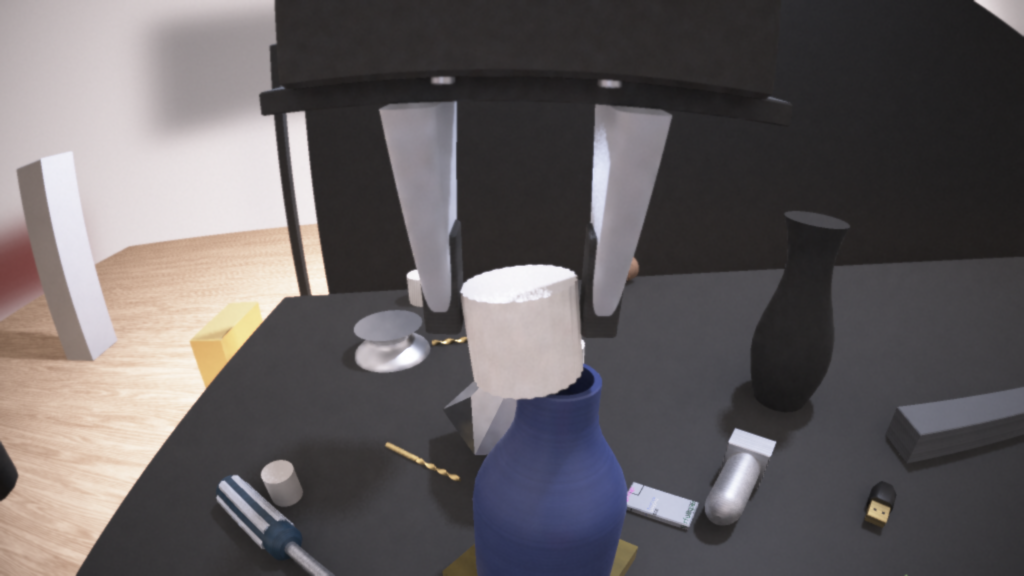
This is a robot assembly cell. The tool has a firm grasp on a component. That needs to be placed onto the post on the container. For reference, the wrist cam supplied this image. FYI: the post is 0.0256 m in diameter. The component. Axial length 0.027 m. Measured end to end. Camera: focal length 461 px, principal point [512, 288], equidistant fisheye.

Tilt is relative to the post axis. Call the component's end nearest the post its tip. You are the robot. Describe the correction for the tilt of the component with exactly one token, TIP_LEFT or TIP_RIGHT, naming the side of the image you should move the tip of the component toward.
TIP_LEFT

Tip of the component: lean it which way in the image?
Left

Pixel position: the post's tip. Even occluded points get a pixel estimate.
[559, 377]

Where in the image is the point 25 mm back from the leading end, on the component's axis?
[519, 290]

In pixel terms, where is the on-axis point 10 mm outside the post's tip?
[561, 347]

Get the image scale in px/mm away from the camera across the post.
1.6

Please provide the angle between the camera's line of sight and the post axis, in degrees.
60.8 deg

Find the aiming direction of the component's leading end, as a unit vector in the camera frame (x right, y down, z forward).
[0.11, 0.94, 0.31]

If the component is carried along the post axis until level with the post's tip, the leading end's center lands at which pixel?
[528, 376]
